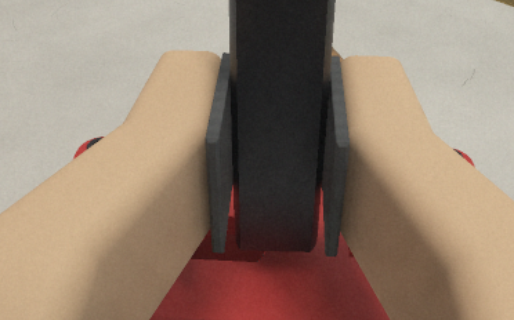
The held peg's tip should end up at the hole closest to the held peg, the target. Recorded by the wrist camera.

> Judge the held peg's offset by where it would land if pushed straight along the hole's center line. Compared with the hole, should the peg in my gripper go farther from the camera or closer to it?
It should go farther from the camera.
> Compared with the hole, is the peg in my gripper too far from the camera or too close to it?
It's too close to the camera.
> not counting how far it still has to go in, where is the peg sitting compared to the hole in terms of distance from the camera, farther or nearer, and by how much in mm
nearer, 2.9 mm
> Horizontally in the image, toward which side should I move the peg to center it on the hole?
The left.
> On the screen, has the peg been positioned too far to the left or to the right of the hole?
It has been positioned too far to the right.
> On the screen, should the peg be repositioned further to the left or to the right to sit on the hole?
It should be repositioned further to the left.
